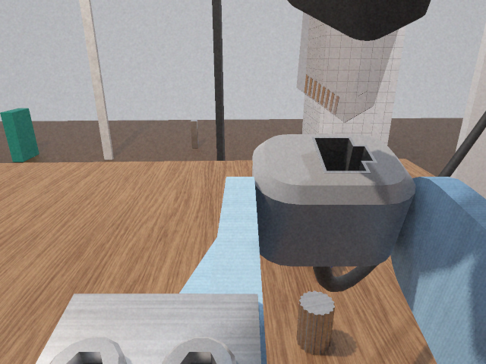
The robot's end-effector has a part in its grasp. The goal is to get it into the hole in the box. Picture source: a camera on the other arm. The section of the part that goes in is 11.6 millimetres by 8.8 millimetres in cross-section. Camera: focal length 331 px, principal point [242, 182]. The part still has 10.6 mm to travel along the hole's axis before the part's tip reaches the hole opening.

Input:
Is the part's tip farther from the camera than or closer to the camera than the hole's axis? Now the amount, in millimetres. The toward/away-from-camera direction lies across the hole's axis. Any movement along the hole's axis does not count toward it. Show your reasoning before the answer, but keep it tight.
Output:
Tip at [333, 97], hole at [338, 153]
Gap along the axis ≈ 10.6 mm
Pushed straight in, it lands at [324, 151]
Its miss has a component of 0.3 px farther from the camera
Scale that way ≈ 2.65 px/mm
Offset = 0.3 / 2.65 = 0.1 mm
So: farther, 0.1 mm
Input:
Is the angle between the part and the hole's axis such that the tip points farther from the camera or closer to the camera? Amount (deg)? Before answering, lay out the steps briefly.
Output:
If it were straight, the part would be seen about 69° from end-on
It's seen about 53° from end-on
Its rear end leans 69 - 53 = 16° closer to the camera, so its tip points farther from the camera
So: farther, 16 degrees
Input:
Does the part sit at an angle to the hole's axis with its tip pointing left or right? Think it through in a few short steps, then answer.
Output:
Tip at [333, 97]
10 mm back along its center line: [344, 42]
If it were straight, that would be at [343, 35]
The difference has a component of 2.3 px right
At about 6.88 px/mm, that's 2.3 / 6.88 = 0.3 mm
Its rear end leans asin(0.3 / 10) = 2° that way, so its tip points left
So: left
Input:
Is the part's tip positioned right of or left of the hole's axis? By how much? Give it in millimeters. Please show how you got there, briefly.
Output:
Tip at [333, 97], hole at [338, 153]
Gap along the axis ≈ 10.6 mm
Pushed straight in, it lands at [324, 151]
Its miss has a component of 14.4 px left
Scale that way ≈ 5.47 px/mm
Offset = 14.4 / 5.47 = 2.6 mm
So: left, 2.6 mm
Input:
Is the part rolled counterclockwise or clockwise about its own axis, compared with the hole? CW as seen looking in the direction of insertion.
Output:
counterclockwise
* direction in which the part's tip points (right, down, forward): [0.05, 0.61, 0.79]
